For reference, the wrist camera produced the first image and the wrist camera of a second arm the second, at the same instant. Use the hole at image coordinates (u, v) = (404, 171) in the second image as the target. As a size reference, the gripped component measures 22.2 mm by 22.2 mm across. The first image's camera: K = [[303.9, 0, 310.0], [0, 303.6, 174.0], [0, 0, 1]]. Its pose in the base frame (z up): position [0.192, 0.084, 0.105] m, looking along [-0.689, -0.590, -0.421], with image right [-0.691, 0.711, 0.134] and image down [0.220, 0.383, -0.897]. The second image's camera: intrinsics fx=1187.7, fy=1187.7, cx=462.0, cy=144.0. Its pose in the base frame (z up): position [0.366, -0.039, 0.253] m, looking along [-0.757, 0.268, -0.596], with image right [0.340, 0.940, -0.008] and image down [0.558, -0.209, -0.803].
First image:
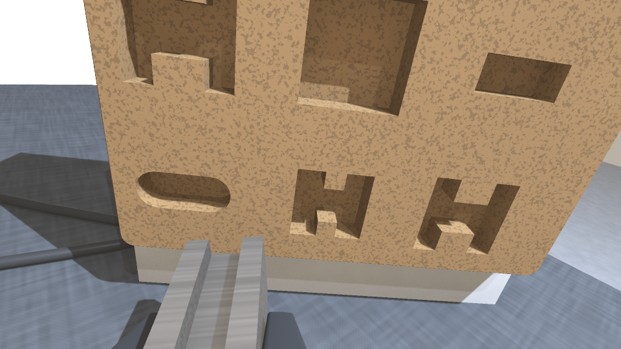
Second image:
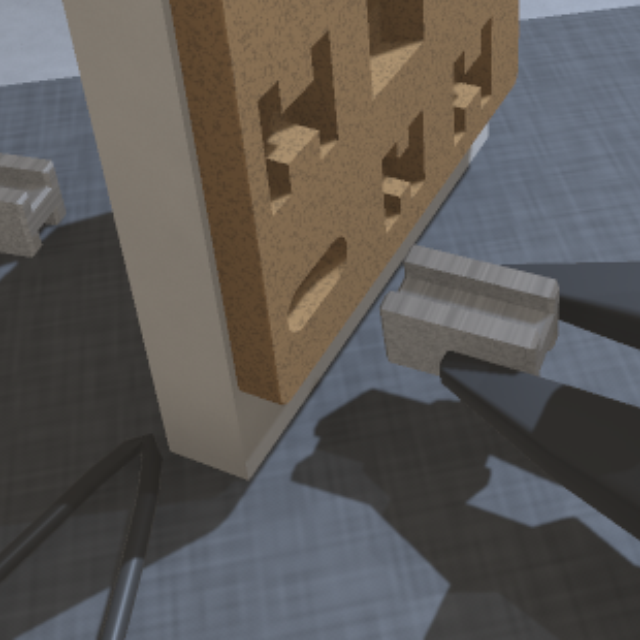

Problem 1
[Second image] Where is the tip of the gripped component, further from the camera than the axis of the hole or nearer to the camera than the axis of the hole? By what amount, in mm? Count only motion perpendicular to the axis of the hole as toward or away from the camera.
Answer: Nearer, 9.9 mm
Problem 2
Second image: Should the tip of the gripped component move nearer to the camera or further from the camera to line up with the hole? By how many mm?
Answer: Further, 9.9 mm
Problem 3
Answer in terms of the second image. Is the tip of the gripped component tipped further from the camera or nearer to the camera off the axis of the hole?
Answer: Nearer
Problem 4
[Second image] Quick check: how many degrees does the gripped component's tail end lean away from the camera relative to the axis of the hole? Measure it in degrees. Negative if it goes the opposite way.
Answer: 2.7
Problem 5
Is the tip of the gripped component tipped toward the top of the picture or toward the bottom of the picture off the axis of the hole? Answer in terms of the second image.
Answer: Down
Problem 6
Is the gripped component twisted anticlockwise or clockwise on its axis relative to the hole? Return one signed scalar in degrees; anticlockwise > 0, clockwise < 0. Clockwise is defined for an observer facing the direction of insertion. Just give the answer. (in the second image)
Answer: 7.7
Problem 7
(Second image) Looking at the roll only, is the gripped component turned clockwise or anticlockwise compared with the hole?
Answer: Anticlockwise
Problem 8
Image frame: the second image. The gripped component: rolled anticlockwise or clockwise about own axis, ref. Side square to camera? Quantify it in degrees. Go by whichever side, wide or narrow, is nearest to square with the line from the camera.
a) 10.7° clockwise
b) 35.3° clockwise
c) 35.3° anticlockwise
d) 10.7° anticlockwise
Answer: b
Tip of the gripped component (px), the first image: x=230, y=263
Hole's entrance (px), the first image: x=330, y=206
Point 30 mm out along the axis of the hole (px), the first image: x=343, y=268
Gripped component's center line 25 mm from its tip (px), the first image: x=216, y=335
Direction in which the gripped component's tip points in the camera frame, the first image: [-0.10, -0.44, 0.89]
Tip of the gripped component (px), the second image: x=397, y=302
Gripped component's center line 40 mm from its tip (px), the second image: x=544, y=341
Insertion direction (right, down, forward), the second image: [-0.92, -0.23, 0.32]
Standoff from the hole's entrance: 12.0 mm
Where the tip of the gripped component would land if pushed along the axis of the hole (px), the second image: x=356, y=289
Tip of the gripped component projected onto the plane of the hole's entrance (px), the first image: x=237, y=240
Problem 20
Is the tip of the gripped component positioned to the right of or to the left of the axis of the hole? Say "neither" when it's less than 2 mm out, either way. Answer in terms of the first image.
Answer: Left
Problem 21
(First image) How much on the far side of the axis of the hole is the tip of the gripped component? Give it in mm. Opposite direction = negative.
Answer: 16.2
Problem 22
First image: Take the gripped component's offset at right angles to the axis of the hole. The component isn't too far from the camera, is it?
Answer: Yes, it is.
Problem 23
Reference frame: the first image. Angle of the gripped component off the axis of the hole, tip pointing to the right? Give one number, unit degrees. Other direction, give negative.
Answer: -3.2
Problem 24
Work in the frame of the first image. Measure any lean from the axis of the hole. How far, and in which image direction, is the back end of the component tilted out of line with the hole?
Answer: 3.2° to the right
